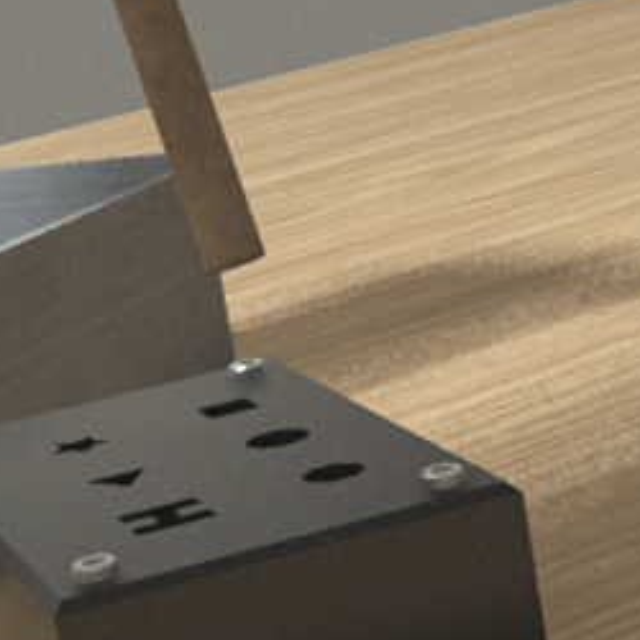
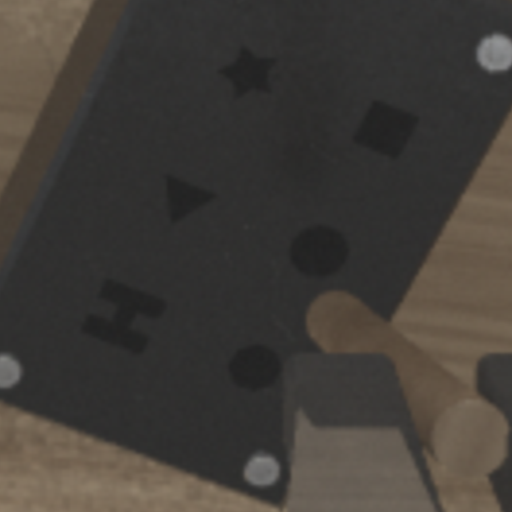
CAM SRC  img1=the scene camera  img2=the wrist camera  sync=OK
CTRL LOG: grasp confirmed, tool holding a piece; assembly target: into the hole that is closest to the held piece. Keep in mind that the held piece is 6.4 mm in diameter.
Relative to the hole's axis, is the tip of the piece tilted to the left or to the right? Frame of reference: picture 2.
Left
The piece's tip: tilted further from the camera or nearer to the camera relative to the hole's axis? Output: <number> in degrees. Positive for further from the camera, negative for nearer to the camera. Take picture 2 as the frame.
+19
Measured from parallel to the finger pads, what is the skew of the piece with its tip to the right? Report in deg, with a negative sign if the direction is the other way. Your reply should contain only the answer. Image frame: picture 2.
-5
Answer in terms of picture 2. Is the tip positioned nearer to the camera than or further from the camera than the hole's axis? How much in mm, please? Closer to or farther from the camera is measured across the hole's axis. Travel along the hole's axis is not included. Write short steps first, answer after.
Picture 2: tip at [336, 320], hole at [318, 251]
Picture 1: tip at [236, 263], hole at [277, 438]
Let g be the gap along the axis, d the offset away from picture 2's camera, and s the offset to the right in picture 2
s ≈ 0.3 mm
In picture 2 it looks 7.6 mm out along the axis: 0.48 g + 0.88 d = 7.6
In picture 1 it looks 18.3 mm out along the axis: 0.97 g - 0.15 d + 0.2 s = 18.3
Solving: g = 18.6 mm, d = -1.5 mm
Answer: Nearer, 1.5 mm
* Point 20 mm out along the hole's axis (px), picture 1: [244, 250]
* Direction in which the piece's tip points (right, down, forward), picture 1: [0.33, 0.93, -0.17]
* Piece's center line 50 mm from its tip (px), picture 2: [452, 422]
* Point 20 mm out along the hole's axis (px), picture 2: [337, 339]
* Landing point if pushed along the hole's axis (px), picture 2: [318, 239]
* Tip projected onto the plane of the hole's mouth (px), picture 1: [266, 437]
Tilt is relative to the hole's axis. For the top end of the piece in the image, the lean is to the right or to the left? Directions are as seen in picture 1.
left
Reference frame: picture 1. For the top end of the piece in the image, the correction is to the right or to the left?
right
